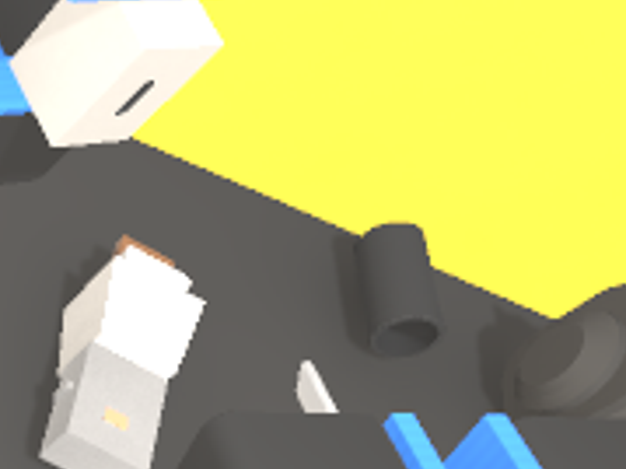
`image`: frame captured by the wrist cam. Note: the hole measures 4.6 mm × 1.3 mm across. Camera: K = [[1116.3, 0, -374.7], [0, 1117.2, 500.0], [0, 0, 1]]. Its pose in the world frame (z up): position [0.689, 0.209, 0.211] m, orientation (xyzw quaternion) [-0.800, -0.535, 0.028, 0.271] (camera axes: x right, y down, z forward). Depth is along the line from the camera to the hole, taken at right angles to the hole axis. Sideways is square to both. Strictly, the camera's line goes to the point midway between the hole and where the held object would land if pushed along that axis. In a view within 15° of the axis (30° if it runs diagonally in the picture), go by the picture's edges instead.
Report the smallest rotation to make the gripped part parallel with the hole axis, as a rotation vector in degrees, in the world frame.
[4, 16, 24]

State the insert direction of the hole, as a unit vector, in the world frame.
[-0.99, 0.10, 0.10]

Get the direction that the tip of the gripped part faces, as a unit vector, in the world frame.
[-0.85, 0.49, -0.18]

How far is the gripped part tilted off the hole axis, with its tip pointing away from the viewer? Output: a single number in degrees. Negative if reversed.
29

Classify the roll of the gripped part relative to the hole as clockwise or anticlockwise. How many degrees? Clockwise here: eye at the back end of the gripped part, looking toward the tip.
Can't tell exactly from this view: probably between 12° anticlockwise and 42° anticlockwise. A closer look or another angle would help.

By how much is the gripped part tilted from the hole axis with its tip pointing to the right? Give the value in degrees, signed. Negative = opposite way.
1

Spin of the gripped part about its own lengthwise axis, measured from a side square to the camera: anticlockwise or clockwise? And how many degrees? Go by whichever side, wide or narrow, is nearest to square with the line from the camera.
Unclear from this view: somewhere between 25° clockwise and 4° anticlockwise. A closer look or another angle would help.

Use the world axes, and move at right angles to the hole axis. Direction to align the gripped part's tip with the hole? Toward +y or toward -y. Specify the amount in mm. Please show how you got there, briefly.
Move to the right ≈ -1.1 mm, along [0.14, 0.58, 0.81]
Move away from the viewer ≈ 0.8 mm, along [0.02, 0.81, -0.58]
y: -1.1 × 0.58 + 0.8 × 0.81 = 0.0 mm
So: 0.0 mm

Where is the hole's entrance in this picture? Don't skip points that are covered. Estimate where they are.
(134, 98)

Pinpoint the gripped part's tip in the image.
(303, 377)

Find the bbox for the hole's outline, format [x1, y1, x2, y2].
[115, 80, 154, 115]

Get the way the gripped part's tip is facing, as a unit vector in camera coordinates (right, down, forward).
[0.02, -0.77, 0.63]

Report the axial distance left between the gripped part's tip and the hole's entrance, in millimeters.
29.7

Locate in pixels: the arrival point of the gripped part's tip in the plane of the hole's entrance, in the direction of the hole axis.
(145, 87)
